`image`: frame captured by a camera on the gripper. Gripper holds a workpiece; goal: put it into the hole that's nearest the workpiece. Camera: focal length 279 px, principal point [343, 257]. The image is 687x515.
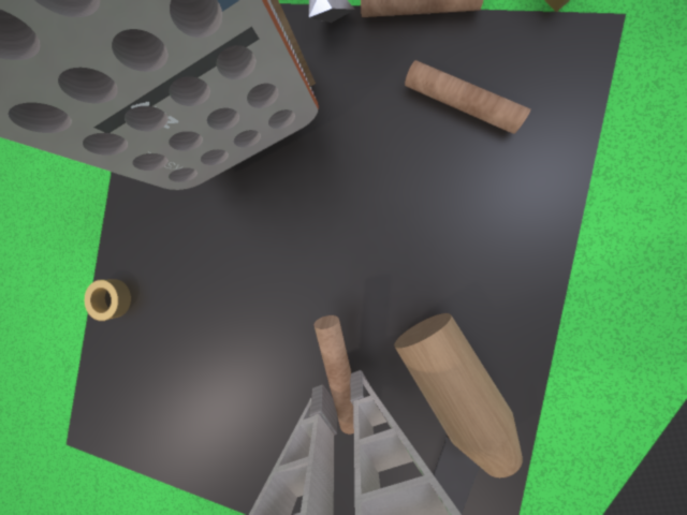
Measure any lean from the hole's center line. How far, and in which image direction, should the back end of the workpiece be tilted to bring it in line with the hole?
8° to the right
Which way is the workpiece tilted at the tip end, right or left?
Right
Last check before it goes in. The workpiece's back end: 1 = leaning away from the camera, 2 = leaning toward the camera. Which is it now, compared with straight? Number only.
1
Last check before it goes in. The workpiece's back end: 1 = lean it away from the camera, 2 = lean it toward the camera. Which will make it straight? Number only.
2
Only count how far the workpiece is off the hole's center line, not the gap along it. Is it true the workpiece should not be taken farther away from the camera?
Yes
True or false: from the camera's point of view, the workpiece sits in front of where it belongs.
False
